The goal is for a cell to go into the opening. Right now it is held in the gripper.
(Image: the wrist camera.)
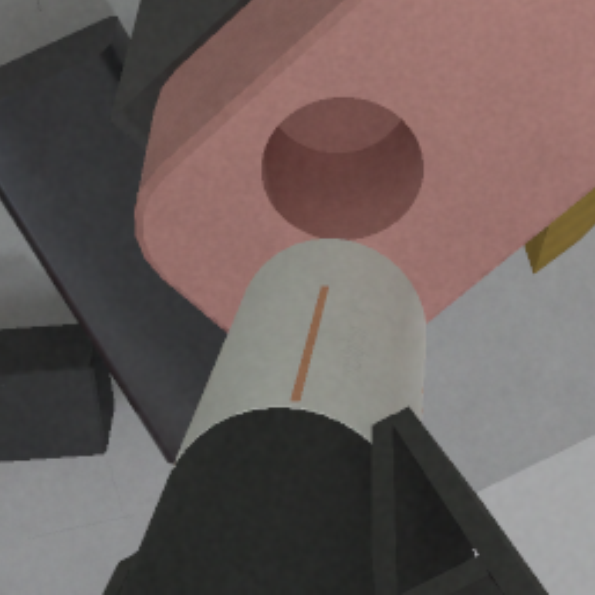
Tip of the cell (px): (332, 329)
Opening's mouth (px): (342, 170)
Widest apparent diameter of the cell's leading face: 190 px
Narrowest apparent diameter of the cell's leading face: 180 px
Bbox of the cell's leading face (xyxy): [239, 237, 426, 420]
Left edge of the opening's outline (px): (261, 173)
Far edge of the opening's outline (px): (345, 240)
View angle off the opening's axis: 30 degrees
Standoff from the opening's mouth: 36.2 mm
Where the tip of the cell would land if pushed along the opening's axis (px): (325, 144)
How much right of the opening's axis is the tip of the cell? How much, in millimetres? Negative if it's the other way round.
-1.9
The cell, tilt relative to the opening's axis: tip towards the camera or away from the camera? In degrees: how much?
Away, 15 degrees
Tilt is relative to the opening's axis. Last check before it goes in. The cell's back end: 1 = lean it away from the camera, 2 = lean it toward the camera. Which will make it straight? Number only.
1
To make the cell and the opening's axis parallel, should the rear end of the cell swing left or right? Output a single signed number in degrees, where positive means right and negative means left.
6
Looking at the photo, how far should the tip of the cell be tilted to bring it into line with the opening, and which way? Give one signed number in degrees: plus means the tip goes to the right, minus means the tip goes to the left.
-6°
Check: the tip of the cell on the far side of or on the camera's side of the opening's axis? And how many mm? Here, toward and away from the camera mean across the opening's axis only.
Camera's side, 3.5 mm
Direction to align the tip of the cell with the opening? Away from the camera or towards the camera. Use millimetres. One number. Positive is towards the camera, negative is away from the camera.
-3.5
